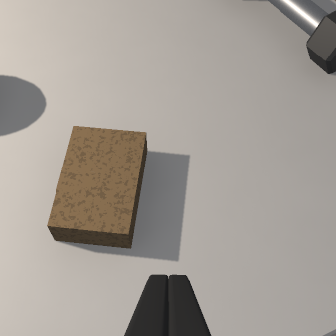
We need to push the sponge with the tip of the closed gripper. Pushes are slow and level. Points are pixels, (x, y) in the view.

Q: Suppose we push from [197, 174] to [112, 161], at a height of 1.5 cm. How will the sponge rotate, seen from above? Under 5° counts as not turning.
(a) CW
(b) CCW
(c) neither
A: b

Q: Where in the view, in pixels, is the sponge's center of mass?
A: [101, 184]

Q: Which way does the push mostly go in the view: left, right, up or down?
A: left
